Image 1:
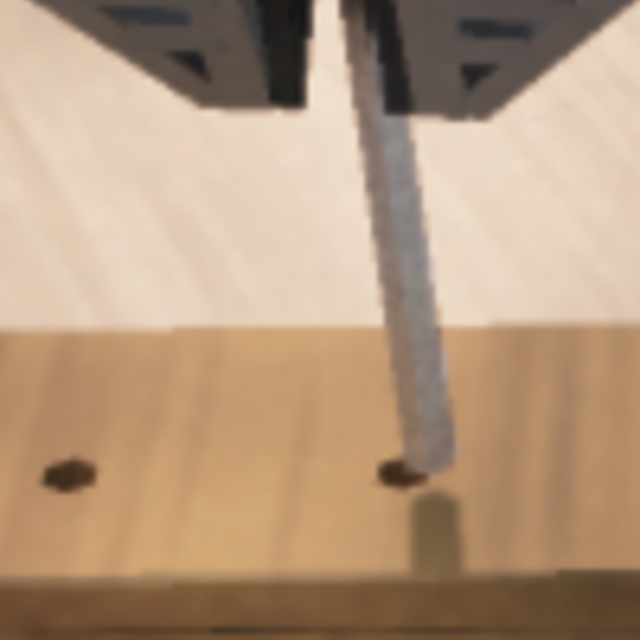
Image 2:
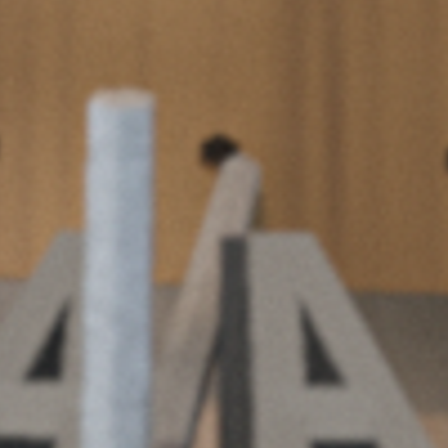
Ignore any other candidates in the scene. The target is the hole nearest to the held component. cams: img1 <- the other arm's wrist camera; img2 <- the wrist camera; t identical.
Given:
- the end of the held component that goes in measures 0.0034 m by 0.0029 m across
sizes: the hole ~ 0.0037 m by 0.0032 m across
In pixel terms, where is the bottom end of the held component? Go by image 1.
(432, 462)
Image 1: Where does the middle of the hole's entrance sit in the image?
(403, 472)
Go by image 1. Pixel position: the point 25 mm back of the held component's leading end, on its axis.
(379, 91)
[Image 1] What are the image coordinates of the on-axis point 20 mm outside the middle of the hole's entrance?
(383, 184)
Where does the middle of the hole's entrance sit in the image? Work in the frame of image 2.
(219, 155)
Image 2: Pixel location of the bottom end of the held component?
(241, 174)
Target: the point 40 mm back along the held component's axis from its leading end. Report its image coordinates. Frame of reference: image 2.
(177, 393)
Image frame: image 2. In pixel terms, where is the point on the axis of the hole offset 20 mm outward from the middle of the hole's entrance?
(207, 249)
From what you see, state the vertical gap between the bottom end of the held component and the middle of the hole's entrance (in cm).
0.1 cm
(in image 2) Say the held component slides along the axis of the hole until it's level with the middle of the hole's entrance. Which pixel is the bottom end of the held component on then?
(241, 168)
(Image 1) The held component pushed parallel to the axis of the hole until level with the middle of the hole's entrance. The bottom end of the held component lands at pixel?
(433, 482)
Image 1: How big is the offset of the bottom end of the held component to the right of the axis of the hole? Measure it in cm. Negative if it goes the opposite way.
0.2
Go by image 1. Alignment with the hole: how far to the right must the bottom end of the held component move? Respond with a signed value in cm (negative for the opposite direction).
-0.2
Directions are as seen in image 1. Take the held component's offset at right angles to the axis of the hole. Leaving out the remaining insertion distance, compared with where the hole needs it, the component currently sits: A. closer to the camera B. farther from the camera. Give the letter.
A
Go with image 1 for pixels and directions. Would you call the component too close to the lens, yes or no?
Yes
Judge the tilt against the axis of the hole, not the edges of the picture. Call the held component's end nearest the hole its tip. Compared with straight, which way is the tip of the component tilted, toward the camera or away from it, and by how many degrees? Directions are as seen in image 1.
Toward the camera, 2°
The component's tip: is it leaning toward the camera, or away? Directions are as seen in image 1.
toward
